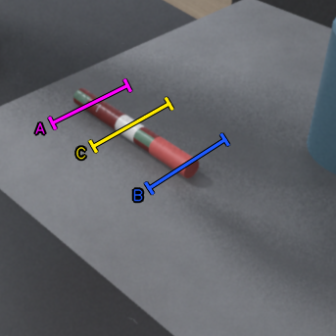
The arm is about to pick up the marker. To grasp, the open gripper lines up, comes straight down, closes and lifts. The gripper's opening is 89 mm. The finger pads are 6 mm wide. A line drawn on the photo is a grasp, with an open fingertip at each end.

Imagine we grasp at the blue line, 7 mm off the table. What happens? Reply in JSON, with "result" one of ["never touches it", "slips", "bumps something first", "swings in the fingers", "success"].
{"result": "success"}
